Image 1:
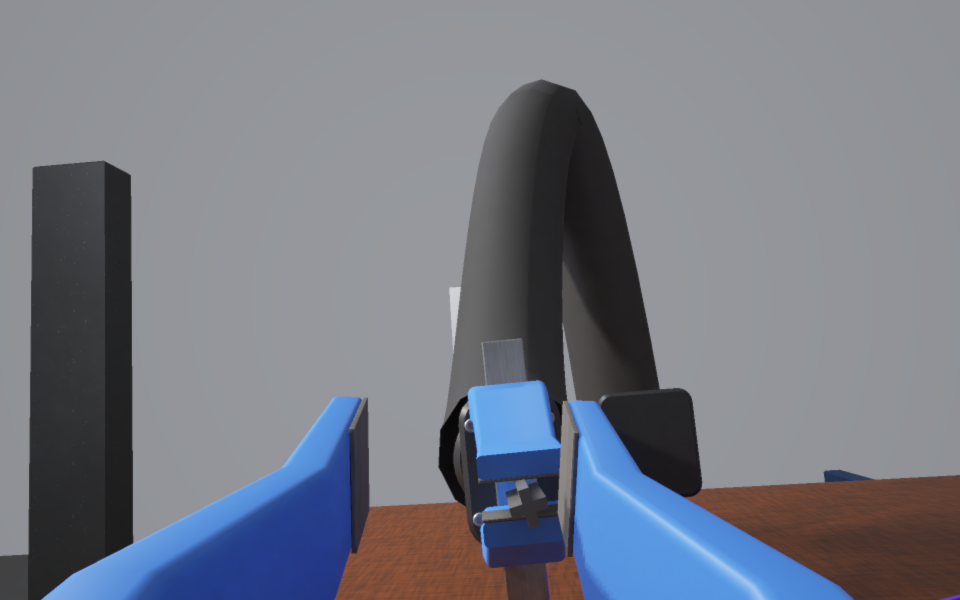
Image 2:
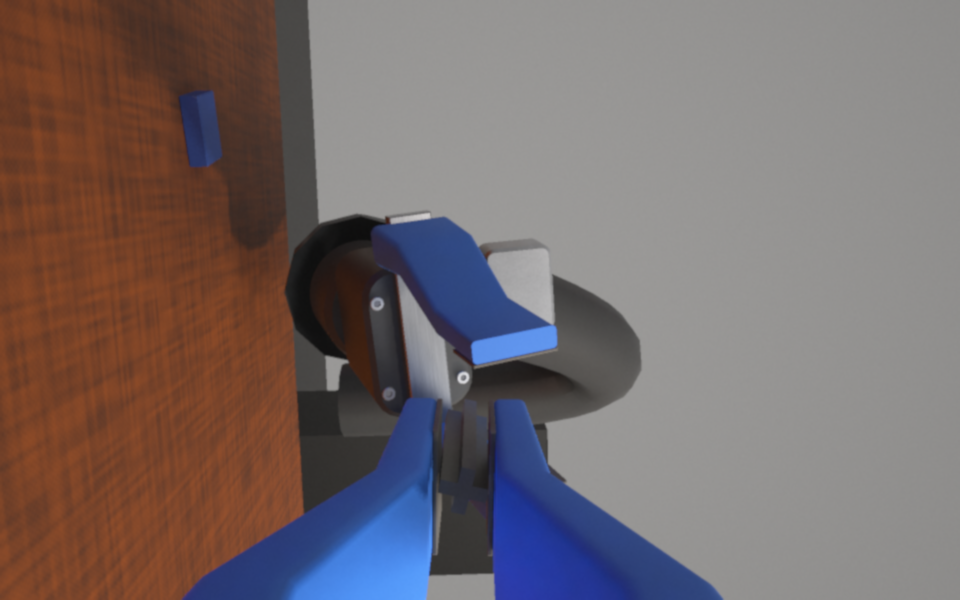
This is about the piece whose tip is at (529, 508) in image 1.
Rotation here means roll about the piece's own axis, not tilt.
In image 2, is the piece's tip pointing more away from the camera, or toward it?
away
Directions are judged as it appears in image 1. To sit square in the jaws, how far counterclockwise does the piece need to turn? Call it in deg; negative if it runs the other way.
-12
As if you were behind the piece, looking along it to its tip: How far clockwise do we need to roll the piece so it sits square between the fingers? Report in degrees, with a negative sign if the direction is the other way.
-12
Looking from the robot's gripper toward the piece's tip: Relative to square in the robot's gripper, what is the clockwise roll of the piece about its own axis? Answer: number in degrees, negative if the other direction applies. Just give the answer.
12
